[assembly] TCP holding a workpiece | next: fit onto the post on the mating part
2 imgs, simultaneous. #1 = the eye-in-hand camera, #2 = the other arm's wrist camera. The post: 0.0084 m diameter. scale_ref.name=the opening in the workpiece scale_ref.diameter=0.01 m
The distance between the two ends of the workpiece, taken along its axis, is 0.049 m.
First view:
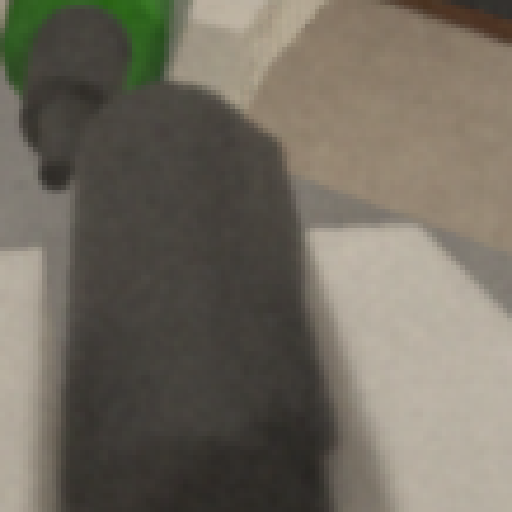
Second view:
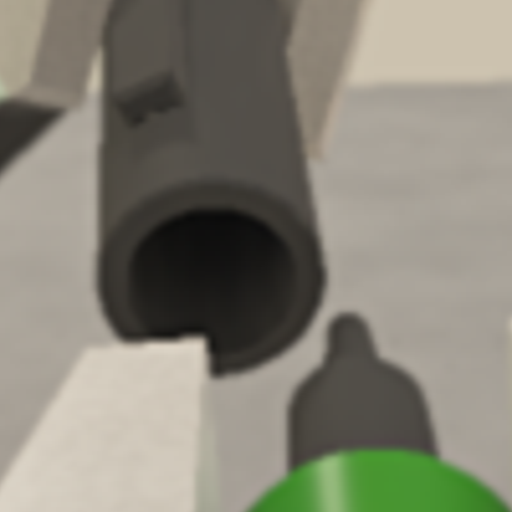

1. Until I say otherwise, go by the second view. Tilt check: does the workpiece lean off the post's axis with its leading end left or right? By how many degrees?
Right, 3°

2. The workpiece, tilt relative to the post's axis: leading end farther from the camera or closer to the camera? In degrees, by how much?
Farther, 4°

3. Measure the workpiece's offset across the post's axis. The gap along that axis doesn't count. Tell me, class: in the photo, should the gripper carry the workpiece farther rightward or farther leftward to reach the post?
It should carry it farther rightward.

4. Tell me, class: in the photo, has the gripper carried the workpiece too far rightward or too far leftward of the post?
It has carried it too far leftward.

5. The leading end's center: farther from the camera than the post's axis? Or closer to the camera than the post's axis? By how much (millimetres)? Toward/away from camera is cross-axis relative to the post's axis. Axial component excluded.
Closer, 3.1 mm
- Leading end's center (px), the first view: (168, 168)
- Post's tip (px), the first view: (55, 176)
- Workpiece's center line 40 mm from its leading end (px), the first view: (189, 457)
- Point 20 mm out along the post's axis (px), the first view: (25, 312)
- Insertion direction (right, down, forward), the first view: [0.13, -0.37, 0.92]
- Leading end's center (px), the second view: (211, 282)
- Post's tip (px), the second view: (347, 331)
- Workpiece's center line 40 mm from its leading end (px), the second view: (190, 17)
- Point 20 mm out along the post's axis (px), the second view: (332, 193)
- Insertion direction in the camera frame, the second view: [-0.01, 0.38, -0.93]
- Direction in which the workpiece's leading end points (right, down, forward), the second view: [0.04, 0.44, -0.90]
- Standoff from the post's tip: 0.7 mm
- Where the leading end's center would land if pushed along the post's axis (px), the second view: (211, 288)
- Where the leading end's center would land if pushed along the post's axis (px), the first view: (168, 164)
